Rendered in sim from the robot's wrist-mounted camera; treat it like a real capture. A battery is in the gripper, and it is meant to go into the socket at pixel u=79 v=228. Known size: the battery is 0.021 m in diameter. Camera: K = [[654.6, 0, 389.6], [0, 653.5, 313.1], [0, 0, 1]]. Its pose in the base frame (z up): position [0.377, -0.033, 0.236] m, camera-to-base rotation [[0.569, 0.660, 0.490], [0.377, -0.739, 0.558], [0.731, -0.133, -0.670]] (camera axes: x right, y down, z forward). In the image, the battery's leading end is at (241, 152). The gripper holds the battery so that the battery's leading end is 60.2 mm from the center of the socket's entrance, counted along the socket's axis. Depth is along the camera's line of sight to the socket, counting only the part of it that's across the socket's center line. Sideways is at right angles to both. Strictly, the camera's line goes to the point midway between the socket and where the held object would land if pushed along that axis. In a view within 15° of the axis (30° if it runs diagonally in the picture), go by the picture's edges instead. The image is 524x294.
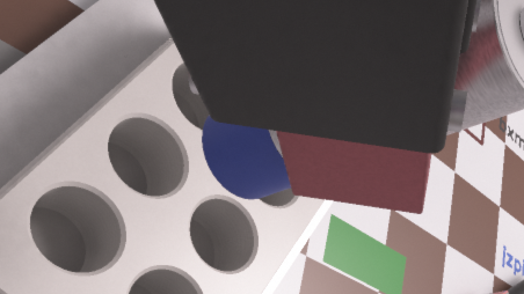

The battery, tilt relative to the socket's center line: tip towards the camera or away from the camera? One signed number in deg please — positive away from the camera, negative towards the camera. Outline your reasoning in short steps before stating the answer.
Tip at (241, 152)
50 mm back along its center line: (424, 76)
If it were straight, that would be at (414, 64)
The difference has a component of 4.8 px away from the camera
At about 3.32 px/mm, that's 4.8 / 3.32 = 1.4 mm
Its rear end leans asin(1.4 / 50) = 2° that way, so its tip points towards the camera
=> -2
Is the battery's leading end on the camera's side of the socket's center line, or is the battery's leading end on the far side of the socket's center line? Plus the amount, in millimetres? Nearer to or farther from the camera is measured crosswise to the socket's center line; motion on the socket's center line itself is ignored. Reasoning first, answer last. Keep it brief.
Tip at (241, 152), socket at (79, 228)
Gap along the axis ≈ 60.2 mm
Pushed straight in, it lands at (117, 216)
Its miss has a component of 38.9 px away from the camera
Scale that way ≈ 3.38 px/mm
Offset = 38.9 / 3.38 = 11.5 mm
=> 11.5 mm to the far side
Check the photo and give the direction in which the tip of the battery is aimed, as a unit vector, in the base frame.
[-0.06, -0.01, -1.00]
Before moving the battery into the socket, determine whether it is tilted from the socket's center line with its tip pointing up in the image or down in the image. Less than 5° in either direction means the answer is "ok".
ok
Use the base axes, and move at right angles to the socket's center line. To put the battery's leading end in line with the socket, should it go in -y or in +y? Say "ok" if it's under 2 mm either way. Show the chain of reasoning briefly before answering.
Move down in the image ≈ -1.9 mm, along [0.96, -0.28, 0.00]
Move away from the camera ≈ -11.5 mm, along [0.28, 0.96, 0.00]
y: -1.9 × -0.28 + -11.5 × 0.96 = -10.5 mm
=> -y
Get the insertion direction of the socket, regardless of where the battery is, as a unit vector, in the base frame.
[0.00, 0.00, -1.00]
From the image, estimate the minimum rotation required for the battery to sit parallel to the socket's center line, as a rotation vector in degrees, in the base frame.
[1, -3, 0]
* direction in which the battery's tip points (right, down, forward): [-0.77, 0.10, 0.63]
